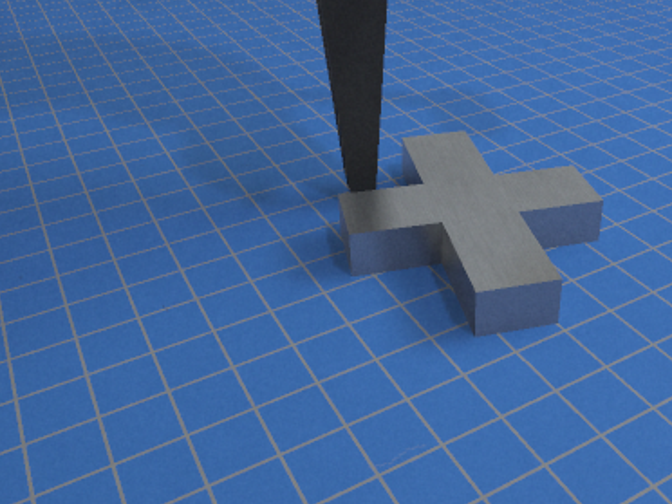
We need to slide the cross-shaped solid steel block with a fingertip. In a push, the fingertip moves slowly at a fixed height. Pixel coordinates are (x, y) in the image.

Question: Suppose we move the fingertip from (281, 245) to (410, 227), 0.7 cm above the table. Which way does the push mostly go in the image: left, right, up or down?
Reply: right

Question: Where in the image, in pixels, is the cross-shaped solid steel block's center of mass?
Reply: (469, 217)

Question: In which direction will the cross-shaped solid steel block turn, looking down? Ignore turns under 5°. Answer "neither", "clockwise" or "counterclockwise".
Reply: neither
